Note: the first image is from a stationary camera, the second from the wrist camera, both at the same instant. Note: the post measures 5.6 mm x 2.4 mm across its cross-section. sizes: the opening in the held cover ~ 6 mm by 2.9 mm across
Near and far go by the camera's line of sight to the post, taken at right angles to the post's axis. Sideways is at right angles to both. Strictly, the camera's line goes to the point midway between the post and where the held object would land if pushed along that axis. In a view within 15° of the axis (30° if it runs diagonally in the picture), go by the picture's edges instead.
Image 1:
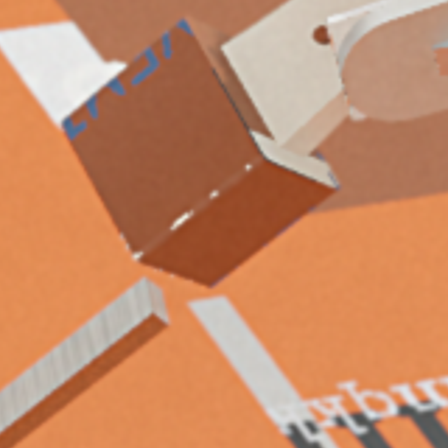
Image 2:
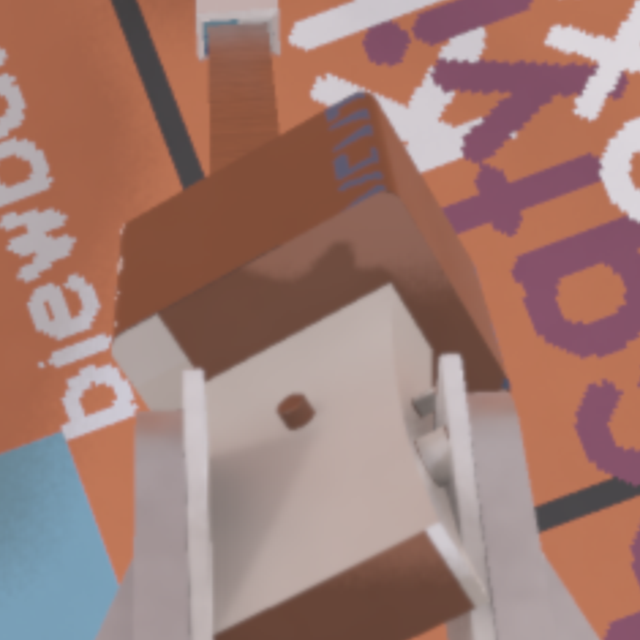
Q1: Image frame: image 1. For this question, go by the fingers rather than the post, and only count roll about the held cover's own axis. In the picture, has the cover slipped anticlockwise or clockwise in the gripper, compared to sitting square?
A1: anticlockwise
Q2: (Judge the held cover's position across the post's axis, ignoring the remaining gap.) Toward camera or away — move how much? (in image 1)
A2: 2.3 mm away from the camera.
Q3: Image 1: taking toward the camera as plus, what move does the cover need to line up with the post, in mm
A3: -2.3 mm
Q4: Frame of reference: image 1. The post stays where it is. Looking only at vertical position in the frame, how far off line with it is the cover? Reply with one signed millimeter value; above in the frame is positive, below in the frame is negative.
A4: +8.4 mm
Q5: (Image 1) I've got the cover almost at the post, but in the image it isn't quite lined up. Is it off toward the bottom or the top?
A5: top
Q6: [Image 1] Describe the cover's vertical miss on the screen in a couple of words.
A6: Too far up
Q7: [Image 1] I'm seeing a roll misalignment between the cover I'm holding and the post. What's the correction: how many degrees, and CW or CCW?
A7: 28° CW
